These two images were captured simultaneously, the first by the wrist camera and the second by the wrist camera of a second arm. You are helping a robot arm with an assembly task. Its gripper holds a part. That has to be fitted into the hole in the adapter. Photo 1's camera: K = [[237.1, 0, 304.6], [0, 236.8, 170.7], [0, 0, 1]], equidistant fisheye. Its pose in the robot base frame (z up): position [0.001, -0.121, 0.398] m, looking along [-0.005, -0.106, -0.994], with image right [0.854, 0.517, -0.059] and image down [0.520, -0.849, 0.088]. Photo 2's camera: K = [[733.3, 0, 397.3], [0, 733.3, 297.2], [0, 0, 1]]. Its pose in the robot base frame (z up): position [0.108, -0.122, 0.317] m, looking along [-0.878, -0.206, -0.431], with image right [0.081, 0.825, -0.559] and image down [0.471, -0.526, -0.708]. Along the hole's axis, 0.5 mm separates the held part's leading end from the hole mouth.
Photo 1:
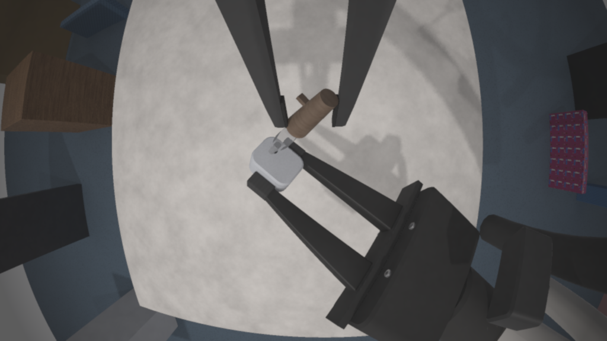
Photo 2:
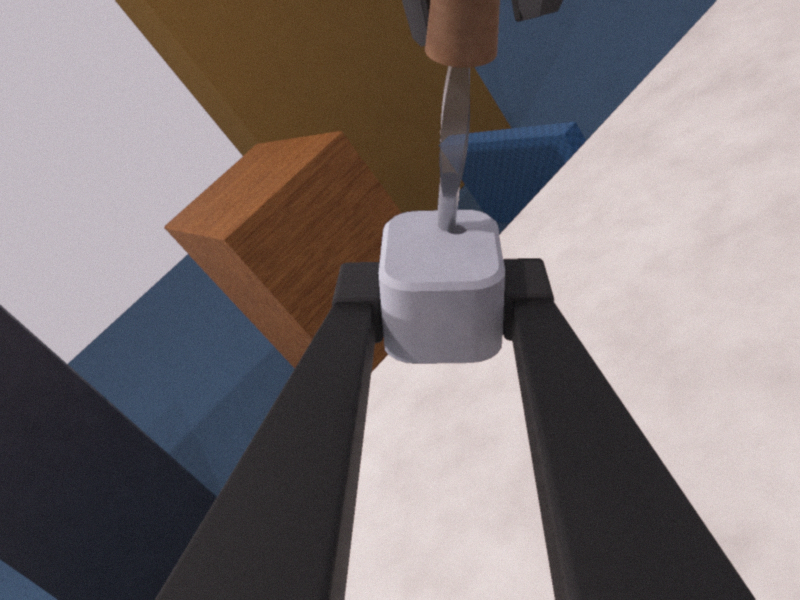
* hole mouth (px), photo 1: (274, 150)
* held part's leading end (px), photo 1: (271, 151)
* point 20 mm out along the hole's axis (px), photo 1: (281, 135)
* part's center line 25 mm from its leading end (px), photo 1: (288, 135)
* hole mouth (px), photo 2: (456, 229)
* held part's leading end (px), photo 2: (446, 225)
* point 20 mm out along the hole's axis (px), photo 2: (456, 130)
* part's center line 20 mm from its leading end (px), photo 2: (454, 134)
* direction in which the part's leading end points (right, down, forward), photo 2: [-0.02, 0.72, 0.69]
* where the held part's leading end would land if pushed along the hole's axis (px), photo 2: (446, 227)
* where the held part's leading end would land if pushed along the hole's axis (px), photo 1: (271, 151)

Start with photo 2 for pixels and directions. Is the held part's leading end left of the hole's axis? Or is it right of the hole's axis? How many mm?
left, 2.0 mm

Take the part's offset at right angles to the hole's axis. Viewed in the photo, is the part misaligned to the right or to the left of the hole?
Left

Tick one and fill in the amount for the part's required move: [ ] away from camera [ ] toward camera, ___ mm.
Toward camera, 1.0 mm

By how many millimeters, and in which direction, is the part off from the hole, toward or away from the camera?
1.0 mm away from the camera

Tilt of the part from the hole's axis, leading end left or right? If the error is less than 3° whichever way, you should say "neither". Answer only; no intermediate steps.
left

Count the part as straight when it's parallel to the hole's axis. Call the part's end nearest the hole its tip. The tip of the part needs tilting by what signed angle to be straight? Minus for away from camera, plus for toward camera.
+9.9°

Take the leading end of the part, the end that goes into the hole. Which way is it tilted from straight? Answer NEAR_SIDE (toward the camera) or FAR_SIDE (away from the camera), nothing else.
FAR_SIDE
